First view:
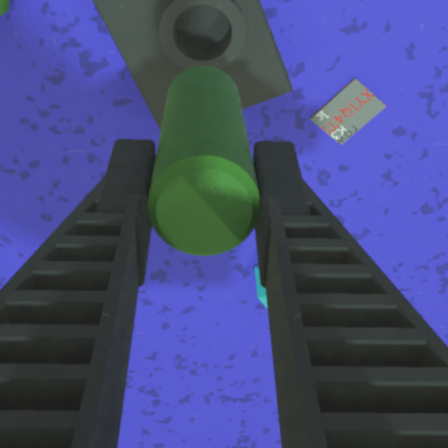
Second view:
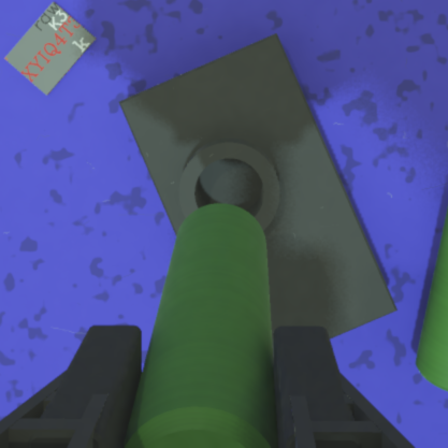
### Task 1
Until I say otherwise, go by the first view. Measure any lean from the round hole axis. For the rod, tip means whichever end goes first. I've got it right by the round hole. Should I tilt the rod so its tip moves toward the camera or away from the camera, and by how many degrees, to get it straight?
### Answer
Tip toward the camera, 9°

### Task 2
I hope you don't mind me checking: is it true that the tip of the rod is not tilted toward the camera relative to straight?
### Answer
Yes

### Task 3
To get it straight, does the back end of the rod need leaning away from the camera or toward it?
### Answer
Away from the camera

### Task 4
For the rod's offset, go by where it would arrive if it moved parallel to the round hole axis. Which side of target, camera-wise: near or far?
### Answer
Far.

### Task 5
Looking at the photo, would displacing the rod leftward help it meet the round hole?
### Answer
Yes

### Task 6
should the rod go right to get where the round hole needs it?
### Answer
no
